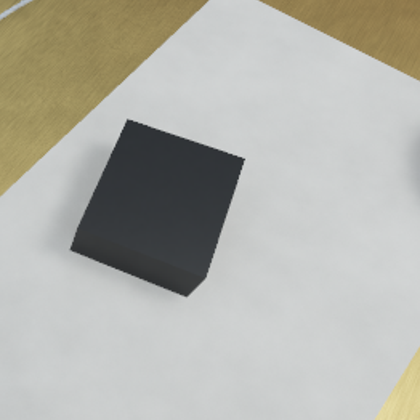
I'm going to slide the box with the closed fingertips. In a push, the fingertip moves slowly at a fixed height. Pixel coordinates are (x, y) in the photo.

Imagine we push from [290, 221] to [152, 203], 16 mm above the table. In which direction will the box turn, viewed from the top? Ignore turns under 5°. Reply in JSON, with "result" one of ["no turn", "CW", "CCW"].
{"result": "no turn"}
